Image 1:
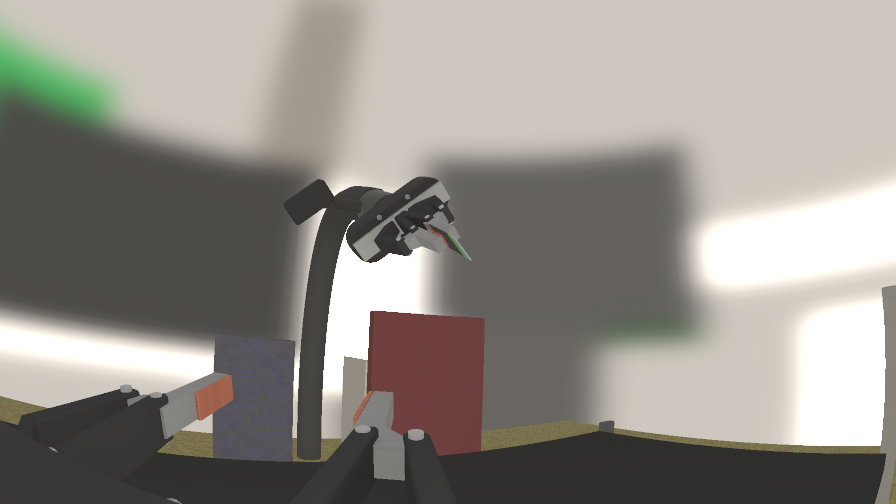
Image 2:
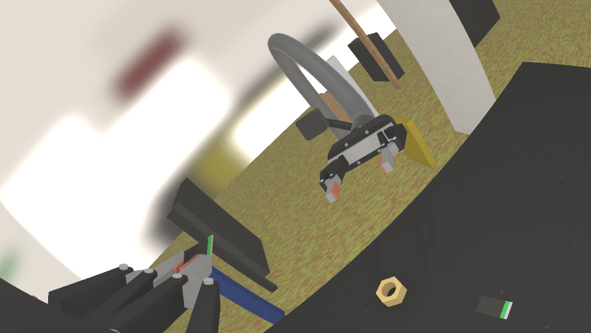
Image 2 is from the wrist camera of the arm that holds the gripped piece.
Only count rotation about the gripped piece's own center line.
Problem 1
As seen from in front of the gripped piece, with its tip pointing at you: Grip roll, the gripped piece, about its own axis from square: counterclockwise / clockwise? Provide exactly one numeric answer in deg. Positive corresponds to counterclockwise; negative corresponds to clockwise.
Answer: 6

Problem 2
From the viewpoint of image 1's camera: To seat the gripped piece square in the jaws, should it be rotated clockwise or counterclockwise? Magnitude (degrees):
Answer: 6 degrees clockwise

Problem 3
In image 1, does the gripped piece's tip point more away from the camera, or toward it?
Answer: Toward
